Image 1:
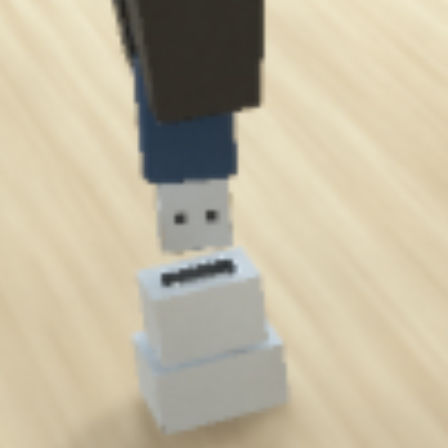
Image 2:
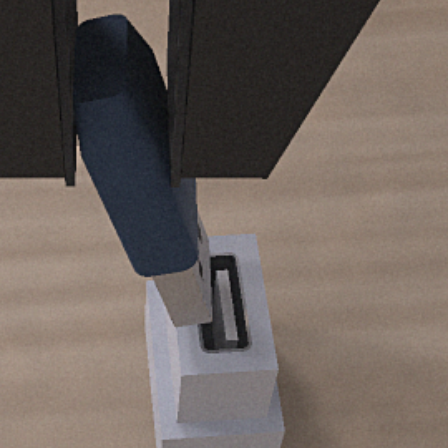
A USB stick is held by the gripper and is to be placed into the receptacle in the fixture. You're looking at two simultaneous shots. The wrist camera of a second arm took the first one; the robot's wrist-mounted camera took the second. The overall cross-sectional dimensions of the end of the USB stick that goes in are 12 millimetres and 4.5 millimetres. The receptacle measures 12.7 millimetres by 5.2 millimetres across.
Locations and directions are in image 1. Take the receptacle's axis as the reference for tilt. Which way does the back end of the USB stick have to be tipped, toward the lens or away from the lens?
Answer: Toward the lens
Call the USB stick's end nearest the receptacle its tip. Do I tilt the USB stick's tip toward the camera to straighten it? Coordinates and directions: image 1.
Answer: No.
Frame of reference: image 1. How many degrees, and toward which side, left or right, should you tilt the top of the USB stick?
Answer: 3 degrees, left
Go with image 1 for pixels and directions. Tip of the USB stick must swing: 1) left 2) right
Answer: 2
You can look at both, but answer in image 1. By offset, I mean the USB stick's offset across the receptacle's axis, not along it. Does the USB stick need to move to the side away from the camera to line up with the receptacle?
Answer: No
